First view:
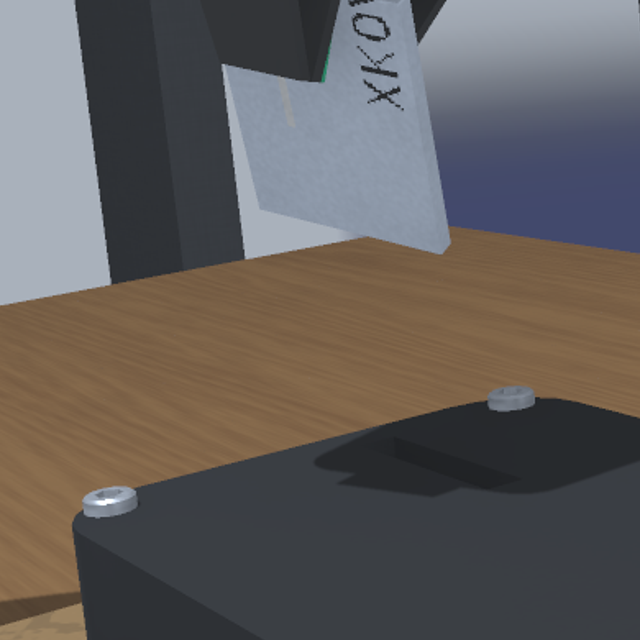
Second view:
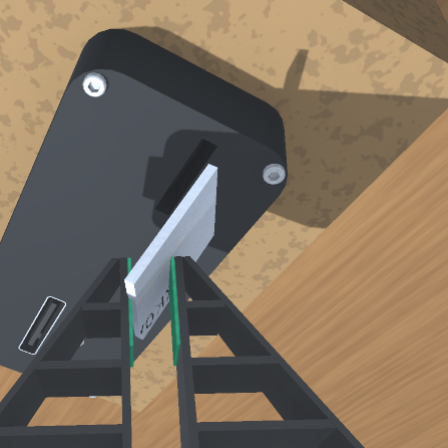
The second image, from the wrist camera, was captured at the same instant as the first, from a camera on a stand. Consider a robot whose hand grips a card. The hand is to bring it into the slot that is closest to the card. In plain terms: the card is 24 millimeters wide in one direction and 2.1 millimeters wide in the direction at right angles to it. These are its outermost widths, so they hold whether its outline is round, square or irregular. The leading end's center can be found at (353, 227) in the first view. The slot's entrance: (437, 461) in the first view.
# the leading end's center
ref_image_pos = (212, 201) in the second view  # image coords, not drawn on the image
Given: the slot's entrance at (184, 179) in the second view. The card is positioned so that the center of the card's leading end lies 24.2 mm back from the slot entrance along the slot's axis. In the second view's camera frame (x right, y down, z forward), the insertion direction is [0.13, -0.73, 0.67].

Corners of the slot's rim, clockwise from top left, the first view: (359, 445), (393, 436), (523, 479), (486, 489)
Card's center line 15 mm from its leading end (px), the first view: (330, 117)
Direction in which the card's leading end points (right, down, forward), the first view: [0.12, 0.80, 0.60]
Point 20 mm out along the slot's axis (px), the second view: (178, 229)
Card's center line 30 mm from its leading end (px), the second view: (139, 305)
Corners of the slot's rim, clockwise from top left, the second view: (202, 138), (217, 146), (168, 215), (154, 208)
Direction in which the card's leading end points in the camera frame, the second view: [0.54, -0.75, 0.37]
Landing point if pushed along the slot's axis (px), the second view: (215, 139)
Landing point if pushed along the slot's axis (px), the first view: (377, 437)
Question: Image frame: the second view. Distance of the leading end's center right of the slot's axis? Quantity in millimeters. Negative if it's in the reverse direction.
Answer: 7.1
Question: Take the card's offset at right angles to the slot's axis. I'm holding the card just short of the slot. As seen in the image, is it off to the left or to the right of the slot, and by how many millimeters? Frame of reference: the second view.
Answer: To the right, 7.1 mm
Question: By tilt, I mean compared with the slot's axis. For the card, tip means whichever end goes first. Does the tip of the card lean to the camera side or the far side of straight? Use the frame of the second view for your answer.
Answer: It leans to the camera side, by 15°.
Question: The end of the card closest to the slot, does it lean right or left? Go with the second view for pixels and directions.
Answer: It leans right.
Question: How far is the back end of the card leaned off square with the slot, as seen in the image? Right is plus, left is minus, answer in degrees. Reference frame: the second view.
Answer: -26°
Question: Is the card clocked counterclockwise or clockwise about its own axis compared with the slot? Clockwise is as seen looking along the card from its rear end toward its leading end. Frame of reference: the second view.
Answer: Counterclockwise
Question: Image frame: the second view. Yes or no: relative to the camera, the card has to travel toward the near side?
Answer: No
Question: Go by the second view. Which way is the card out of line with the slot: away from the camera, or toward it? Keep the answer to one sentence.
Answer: It is out of line toward the camera.
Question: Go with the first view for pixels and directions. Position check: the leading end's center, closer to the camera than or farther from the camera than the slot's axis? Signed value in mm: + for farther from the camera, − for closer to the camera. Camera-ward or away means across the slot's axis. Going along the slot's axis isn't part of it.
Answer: 13.2
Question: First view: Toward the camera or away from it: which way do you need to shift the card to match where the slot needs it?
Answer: Toward
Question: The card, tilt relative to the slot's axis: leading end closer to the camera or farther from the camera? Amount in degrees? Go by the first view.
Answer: Farther, 29°
